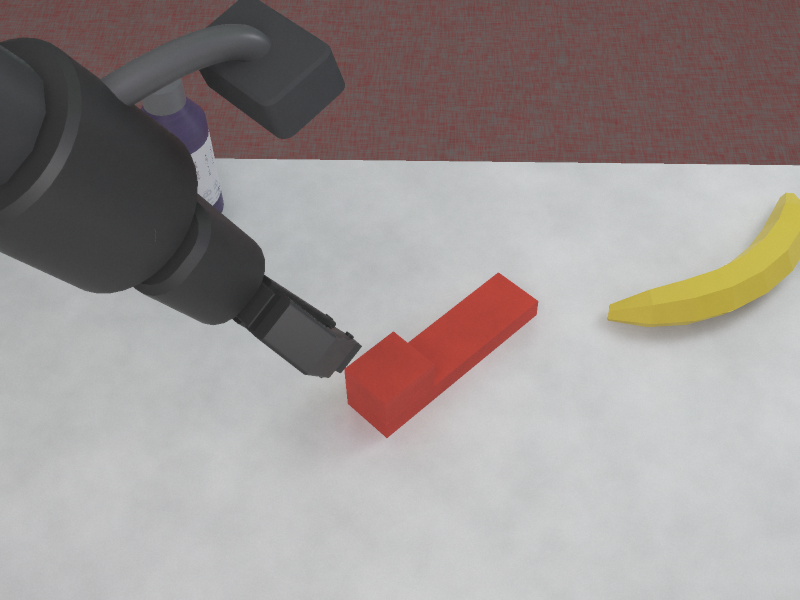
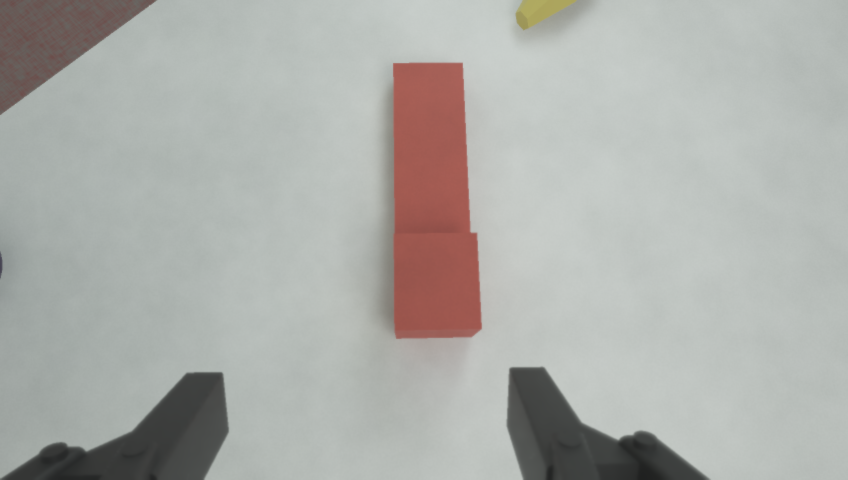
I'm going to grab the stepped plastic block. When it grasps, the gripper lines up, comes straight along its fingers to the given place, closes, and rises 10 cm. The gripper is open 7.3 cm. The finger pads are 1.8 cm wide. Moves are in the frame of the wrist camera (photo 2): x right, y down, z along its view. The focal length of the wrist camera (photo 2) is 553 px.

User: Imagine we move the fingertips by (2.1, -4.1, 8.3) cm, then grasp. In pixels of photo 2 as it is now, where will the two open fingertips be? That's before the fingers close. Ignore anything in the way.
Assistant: (350, 242) and (528, 241)

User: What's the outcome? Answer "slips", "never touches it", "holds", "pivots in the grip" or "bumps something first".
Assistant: holds

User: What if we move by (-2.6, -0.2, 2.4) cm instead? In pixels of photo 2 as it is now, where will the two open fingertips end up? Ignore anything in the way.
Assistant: (168, 371) and (411, 367)

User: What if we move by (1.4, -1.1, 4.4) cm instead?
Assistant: (315, 330) and (530, 327)

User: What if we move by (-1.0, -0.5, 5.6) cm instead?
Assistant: (253, 344) and (456, 341)
